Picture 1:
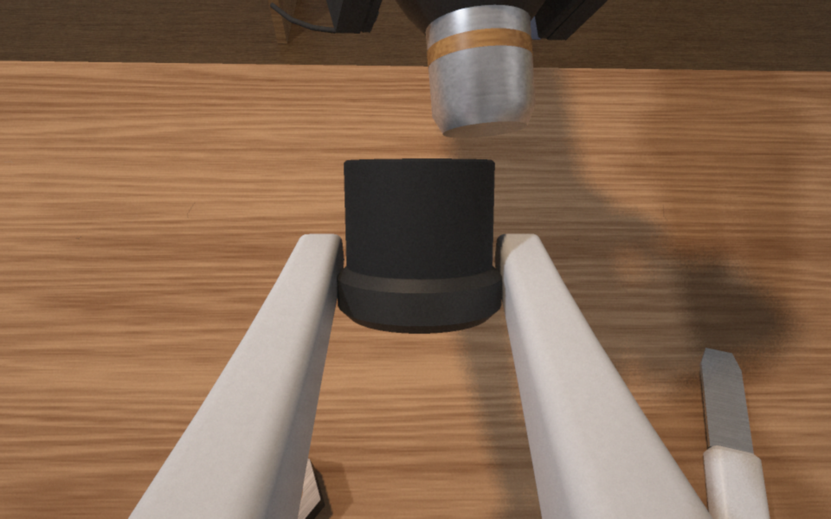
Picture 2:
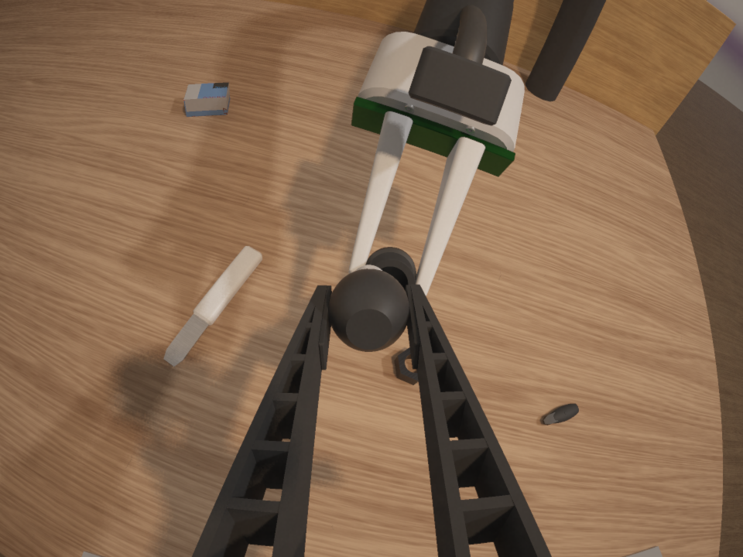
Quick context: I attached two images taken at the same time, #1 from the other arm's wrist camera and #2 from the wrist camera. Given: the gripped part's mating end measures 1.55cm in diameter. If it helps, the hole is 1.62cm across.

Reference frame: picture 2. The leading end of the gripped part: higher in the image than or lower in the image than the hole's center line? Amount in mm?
Higher, 3.0 mm

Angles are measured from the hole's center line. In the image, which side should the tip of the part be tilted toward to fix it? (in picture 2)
Right

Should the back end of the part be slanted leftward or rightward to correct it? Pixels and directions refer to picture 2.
It should be slanted leftward.

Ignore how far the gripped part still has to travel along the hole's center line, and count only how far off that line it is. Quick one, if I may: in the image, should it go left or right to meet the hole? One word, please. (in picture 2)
right

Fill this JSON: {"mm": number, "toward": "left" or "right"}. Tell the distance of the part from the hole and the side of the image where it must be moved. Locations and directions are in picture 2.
{"mm": 9.4, "toward": "right"}

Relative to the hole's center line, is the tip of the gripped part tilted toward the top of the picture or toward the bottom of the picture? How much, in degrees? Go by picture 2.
Up, 6°

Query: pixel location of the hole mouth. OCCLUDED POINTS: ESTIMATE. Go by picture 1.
(419, 160)

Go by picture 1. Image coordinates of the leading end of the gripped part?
(484, 130)

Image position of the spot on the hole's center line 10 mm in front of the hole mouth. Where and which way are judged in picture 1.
(419, 92)

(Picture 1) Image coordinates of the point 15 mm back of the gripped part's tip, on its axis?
(477, 28)

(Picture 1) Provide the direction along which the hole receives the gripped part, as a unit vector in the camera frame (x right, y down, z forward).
[0.00, 0.99, 0.17]

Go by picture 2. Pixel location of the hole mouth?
(390, 283)

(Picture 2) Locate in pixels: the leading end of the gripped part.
(368, 279)

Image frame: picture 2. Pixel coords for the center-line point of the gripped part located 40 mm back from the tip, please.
(369, 320)

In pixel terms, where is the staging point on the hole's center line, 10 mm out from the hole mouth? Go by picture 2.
(390, 290)

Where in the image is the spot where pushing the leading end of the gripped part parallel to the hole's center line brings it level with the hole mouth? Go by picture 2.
(369, 277)

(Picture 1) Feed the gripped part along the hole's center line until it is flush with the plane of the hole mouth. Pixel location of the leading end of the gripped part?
(483, 160)

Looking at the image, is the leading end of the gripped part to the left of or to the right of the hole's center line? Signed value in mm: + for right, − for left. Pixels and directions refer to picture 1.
9.9

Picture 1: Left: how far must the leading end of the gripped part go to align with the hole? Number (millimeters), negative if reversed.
9.9
